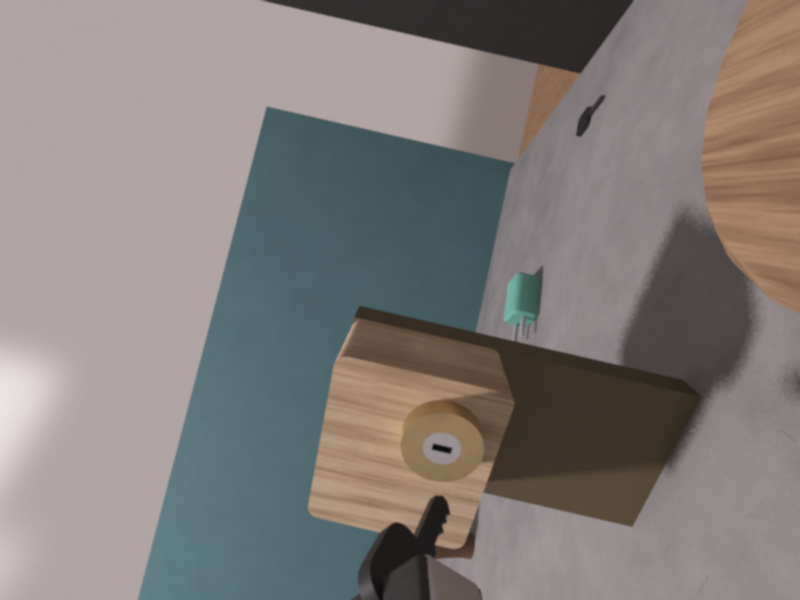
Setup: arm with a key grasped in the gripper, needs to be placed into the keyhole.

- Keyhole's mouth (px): [442, 448]
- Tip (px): [442, 500]
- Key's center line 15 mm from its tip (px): [429, 534]
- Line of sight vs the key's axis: 32 degrees
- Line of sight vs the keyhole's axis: 38 degrees
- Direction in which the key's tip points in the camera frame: [0.30, -0.08, 0.95]
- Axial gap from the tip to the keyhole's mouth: 20.9 mm
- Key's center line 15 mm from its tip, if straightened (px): [443, 549]
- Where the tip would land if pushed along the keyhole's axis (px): [441, 450]

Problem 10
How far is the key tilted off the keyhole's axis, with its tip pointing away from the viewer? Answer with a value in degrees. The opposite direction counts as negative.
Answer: 15

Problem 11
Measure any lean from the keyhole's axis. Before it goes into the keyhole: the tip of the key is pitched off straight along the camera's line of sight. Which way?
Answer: Away from the lens

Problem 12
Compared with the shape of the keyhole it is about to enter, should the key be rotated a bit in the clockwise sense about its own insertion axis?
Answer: No

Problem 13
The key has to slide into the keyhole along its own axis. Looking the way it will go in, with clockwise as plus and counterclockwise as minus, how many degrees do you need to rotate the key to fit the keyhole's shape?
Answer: -33°

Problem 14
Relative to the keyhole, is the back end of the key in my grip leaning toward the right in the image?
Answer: No
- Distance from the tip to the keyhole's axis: 0.7 mm
